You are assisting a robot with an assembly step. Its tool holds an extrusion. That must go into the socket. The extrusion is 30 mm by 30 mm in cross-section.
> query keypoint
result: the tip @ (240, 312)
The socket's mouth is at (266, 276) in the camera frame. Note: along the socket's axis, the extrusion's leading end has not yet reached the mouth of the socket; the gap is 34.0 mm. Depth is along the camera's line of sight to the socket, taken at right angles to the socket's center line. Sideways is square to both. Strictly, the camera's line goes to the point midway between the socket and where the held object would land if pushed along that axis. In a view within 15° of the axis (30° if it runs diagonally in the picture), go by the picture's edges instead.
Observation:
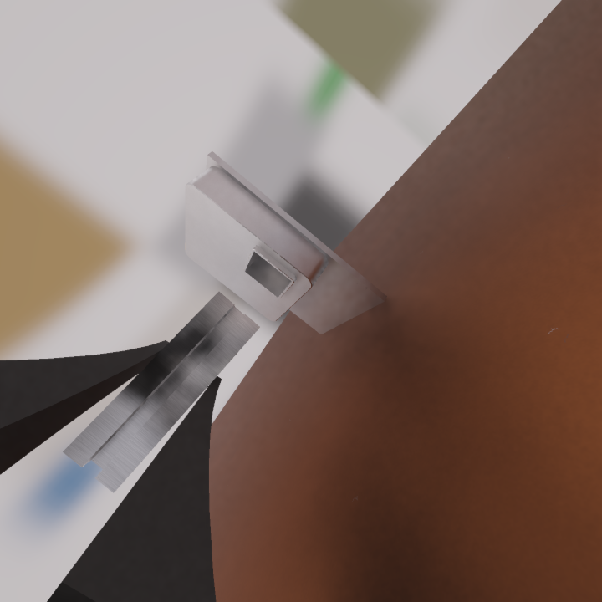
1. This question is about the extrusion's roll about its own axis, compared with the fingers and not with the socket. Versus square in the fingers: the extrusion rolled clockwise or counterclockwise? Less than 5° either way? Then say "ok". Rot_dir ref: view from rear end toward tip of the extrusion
ok
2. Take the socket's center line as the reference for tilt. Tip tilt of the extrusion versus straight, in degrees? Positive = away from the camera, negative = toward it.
-15°
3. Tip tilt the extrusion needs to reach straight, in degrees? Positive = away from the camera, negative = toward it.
+15°
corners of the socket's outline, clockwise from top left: (254, 251), (291, 281), (277, 297), (244, 271)
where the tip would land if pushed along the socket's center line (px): (271, 274)
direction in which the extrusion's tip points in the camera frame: [0.63, -0.73, 0.25]
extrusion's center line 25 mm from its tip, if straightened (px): (212, 345)
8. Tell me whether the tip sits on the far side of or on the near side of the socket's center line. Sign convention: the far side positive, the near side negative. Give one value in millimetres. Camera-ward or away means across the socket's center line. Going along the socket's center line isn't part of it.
-6
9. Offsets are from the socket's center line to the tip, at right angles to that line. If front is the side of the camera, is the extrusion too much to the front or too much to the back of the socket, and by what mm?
Too much to the front, 6 mm.
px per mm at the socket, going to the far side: 0.7
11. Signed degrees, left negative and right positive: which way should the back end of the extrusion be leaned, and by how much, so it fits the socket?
+2°
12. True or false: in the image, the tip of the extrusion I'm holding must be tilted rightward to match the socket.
False
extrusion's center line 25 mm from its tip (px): (210, 344)
